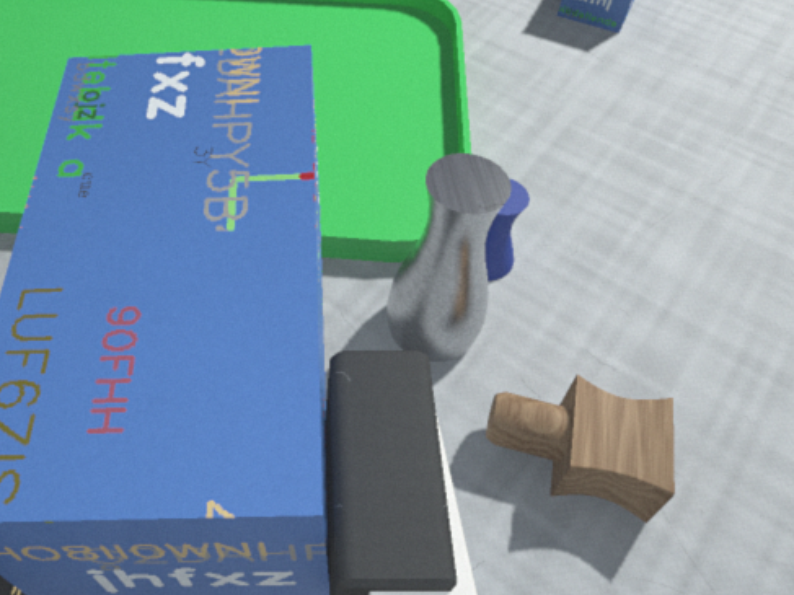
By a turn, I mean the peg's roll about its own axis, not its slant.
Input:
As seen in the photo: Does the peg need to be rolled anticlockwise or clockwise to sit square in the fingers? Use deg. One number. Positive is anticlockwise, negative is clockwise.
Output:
-4
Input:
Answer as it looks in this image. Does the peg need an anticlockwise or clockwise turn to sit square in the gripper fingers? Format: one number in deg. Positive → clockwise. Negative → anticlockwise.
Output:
4
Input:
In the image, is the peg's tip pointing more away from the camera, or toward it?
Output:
Away
